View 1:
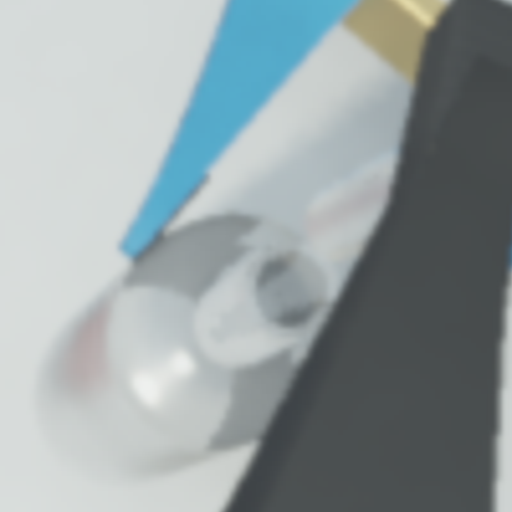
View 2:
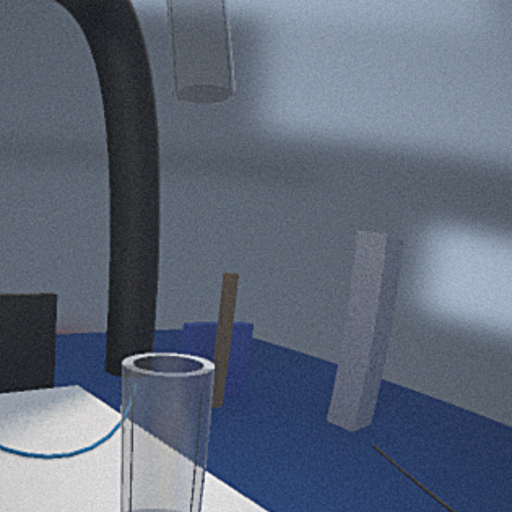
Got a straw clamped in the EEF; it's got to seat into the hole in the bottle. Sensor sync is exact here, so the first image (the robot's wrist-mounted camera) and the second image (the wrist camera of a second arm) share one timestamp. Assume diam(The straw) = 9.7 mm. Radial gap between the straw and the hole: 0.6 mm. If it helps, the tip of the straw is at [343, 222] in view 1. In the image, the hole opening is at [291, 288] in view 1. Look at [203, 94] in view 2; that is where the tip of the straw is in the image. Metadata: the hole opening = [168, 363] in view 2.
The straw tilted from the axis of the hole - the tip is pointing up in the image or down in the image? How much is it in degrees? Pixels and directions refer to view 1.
Up, 2°
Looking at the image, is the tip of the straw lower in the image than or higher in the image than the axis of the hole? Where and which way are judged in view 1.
Higher
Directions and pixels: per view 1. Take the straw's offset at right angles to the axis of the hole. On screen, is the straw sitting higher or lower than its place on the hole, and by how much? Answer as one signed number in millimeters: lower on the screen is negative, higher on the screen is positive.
+0.9 mm
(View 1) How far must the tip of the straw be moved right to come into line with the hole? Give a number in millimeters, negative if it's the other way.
+5.1
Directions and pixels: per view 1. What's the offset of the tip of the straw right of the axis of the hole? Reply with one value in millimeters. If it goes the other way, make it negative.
-5.1
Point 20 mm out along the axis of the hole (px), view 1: [330, 264]
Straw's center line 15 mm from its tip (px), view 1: [382, 202]
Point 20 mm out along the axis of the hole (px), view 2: [172, 229]
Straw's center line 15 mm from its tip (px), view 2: [198, 15]
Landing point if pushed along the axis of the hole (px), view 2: [197, 361]
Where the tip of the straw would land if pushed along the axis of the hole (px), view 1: [258, 279]
